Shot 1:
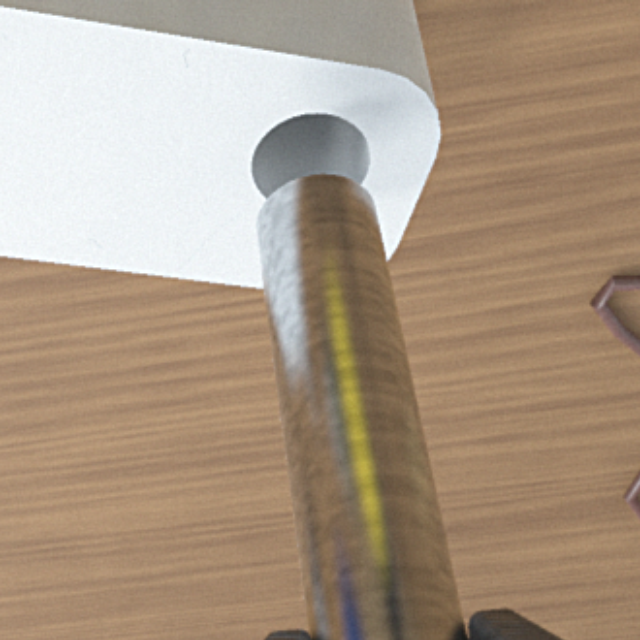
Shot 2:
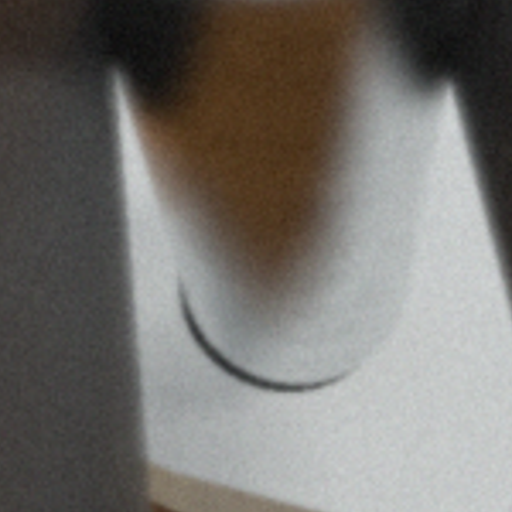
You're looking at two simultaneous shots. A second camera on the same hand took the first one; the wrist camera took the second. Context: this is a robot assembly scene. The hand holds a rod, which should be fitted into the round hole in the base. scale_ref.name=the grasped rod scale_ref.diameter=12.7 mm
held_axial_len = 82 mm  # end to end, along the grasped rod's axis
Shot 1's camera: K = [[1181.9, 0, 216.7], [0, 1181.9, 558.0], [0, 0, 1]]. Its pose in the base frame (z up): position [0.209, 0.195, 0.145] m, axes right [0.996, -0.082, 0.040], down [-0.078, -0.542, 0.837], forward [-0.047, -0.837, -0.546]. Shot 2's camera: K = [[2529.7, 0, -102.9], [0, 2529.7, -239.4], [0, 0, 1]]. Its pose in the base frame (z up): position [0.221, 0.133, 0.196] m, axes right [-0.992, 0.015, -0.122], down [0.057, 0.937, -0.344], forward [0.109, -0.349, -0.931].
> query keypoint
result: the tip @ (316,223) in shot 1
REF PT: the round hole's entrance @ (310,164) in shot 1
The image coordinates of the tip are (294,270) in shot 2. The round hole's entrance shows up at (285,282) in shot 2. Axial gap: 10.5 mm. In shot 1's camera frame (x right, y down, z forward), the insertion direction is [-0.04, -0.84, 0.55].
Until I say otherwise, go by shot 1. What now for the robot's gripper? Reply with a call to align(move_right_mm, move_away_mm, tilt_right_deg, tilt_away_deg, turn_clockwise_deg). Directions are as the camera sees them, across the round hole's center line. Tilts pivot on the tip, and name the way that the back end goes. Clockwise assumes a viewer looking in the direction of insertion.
align(0.2, 0.9, -2, -1, 0)
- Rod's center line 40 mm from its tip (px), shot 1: (370,542)
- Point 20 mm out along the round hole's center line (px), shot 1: (327,294)
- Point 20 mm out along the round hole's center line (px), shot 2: (292,225)
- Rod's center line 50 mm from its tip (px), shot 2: (282,53)
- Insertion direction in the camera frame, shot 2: [0.12, 0.34, 0.93]
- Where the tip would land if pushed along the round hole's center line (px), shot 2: (290,297)
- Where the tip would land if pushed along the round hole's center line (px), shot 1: (308,157)
